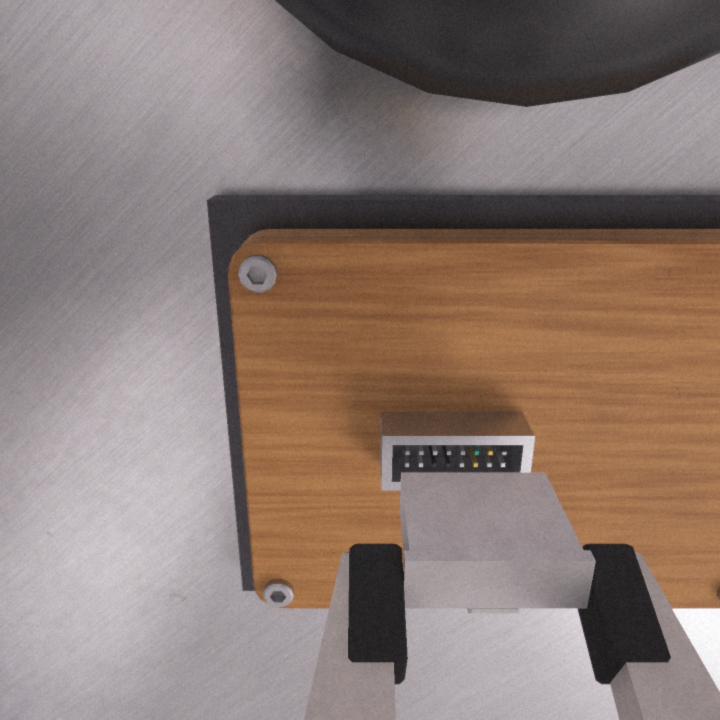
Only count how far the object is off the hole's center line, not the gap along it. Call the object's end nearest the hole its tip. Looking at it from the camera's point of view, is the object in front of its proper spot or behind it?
front
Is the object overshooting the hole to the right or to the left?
right
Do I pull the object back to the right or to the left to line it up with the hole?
left
